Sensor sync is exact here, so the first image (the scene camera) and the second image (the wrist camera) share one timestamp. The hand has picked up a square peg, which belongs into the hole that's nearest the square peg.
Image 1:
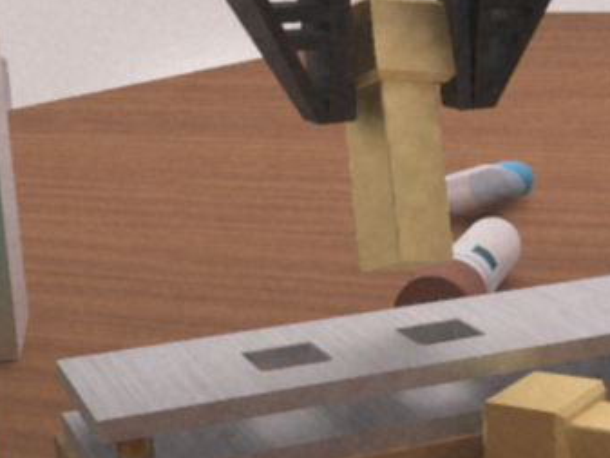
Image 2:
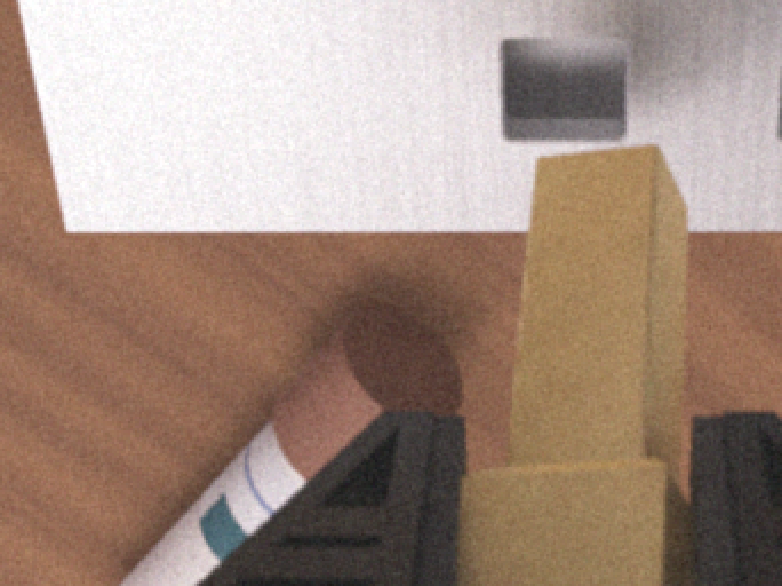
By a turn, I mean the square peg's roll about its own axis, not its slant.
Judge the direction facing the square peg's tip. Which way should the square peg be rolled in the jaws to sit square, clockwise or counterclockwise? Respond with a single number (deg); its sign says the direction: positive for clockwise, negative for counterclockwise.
-17
